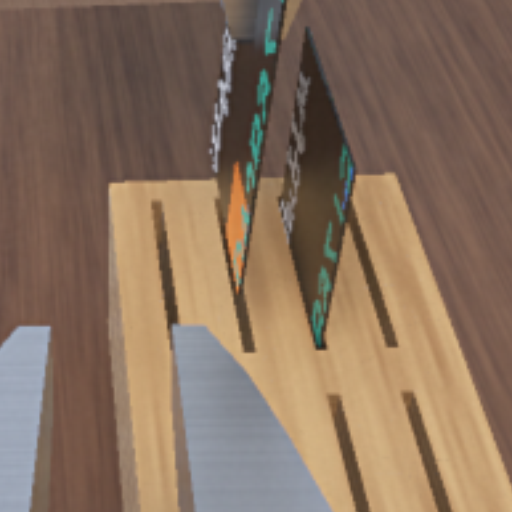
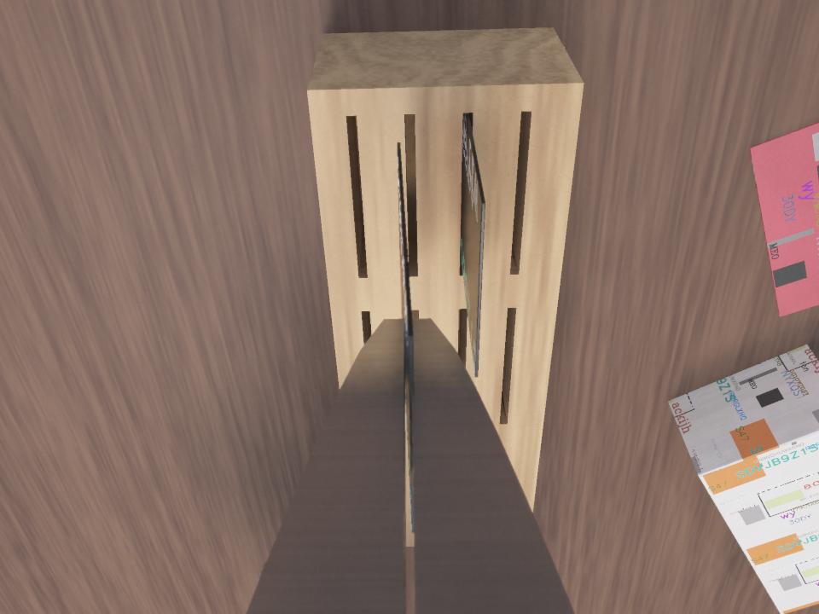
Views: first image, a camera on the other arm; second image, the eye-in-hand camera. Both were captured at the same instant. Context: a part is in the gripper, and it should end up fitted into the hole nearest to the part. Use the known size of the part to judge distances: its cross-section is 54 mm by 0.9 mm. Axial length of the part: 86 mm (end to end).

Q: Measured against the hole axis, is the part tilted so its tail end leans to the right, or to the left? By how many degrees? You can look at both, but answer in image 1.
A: Right, 1°

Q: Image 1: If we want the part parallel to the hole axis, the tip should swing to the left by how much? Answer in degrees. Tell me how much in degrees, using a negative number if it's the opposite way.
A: -1

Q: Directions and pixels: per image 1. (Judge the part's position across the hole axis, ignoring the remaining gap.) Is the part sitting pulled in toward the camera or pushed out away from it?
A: Pulled in toward the camera, 1 mm.

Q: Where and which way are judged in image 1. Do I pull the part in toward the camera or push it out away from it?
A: Push it out away from the camera, 1 mm.

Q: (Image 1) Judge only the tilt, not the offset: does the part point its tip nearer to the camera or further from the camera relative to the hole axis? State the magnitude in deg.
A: Nearer, 1°

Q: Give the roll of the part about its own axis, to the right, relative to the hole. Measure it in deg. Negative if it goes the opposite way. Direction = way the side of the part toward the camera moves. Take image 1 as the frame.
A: -1

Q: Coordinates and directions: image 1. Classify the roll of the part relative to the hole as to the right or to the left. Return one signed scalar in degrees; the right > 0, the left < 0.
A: -1
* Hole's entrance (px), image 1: x=233, y=269
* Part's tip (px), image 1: x=225, y=217
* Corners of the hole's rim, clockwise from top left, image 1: x=213, y=198, x=225, y=197, x=256, y=352, x=243, y=352
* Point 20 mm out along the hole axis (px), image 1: x=240, y=207
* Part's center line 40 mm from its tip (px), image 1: x=244, y=71
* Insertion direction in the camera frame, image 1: [-0.01, 0.71, 0.70]
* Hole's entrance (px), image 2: x=411, y=201
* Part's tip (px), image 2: x=400, y=230
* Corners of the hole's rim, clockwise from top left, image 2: x=404, y=114, x=414, y=114, x=418, y=276, x=409, y=276
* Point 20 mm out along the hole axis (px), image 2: x=412, y=234
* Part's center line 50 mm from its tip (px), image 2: x=406, y=334
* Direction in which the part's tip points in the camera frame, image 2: [-0.03, -0.58, 0.81]
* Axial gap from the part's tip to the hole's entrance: 0.017 m
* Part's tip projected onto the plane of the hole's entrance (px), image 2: x=400, y=202
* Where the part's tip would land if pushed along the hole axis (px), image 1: x=219, y=270

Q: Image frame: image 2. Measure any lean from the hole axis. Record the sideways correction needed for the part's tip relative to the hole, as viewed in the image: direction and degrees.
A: Right, 2°
